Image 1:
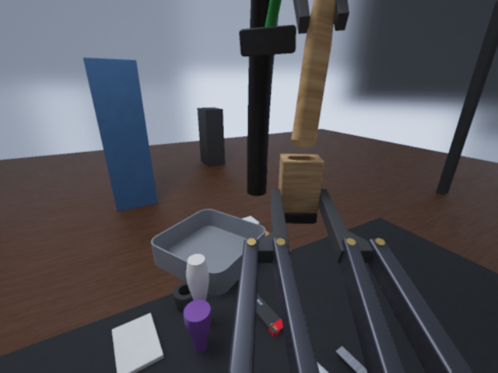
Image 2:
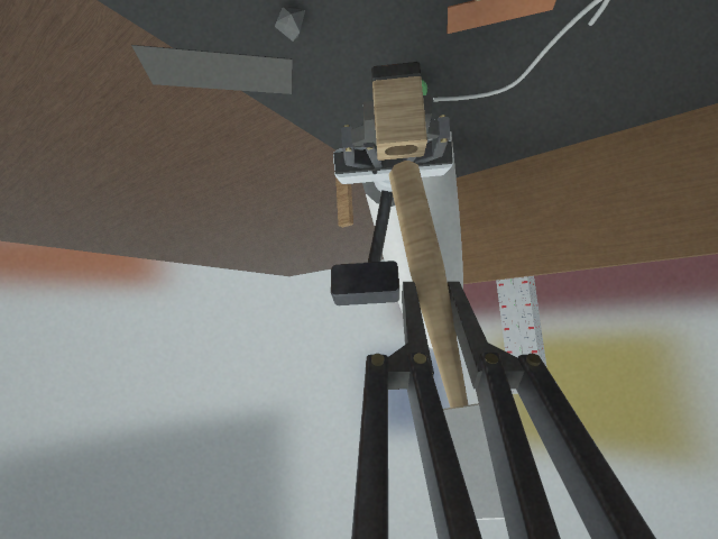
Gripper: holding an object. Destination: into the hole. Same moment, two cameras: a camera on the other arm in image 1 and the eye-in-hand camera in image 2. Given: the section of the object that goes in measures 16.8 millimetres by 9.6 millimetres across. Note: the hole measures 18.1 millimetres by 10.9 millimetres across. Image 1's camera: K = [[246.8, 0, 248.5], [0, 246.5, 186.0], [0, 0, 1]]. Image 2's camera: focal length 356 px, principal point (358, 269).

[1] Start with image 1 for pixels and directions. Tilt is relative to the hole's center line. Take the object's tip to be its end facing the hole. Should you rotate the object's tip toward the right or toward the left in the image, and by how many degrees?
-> Toward the right, 3°
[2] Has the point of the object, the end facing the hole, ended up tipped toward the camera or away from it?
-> Toward the camera
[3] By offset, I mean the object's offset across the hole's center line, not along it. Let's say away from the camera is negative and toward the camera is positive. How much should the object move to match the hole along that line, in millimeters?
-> -1.9 mm
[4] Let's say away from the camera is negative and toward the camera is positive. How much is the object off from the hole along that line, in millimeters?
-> +1.9 mm
